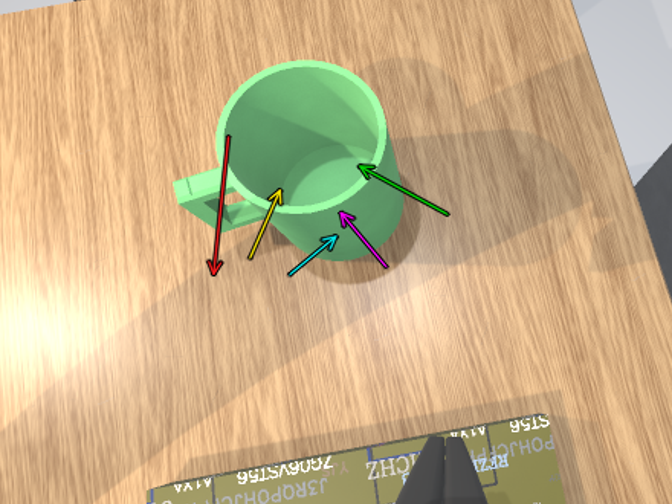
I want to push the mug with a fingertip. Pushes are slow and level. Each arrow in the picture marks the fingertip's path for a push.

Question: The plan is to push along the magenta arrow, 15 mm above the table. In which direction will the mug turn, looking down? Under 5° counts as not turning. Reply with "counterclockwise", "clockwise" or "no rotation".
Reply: no rotation
